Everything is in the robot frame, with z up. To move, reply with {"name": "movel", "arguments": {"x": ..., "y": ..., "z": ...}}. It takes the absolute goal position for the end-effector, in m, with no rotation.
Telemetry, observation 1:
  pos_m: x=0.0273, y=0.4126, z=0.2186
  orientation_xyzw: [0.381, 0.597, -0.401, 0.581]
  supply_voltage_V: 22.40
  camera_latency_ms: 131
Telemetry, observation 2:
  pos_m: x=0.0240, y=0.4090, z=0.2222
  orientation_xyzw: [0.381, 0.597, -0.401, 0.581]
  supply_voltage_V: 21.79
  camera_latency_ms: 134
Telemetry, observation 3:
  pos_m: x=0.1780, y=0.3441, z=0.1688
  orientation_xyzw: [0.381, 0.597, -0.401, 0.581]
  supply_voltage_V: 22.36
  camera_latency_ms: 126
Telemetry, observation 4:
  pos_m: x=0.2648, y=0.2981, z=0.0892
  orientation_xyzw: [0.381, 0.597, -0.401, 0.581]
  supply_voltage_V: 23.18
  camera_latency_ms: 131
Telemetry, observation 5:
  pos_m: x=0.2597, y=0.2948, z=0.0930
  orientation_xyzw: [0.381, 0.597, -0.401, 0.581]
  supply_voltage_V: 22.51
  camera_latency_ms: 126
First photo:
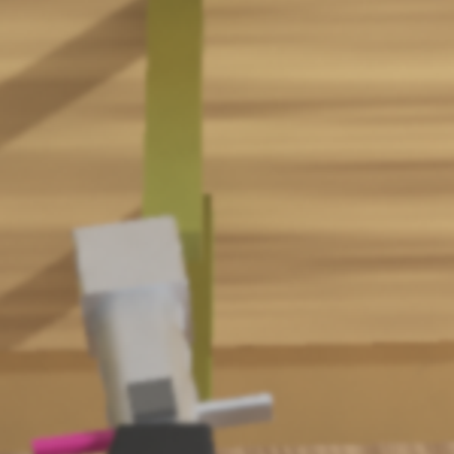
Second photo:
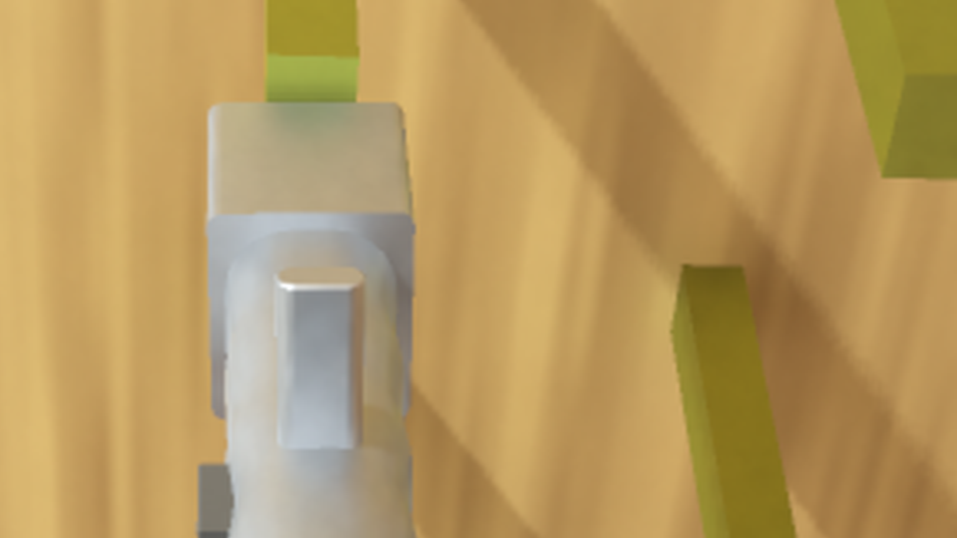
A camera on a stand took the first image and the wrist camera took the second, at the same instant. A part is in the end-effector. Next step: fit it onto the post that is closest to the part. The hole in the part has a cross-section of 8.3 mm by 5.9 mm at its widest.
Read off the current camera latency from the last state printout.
126 ms
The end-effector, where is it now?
x=0.2597, y=0.2948, z=0.0930
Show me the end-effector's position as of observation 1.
x=0.0273, y=0.4126, z=0.2186
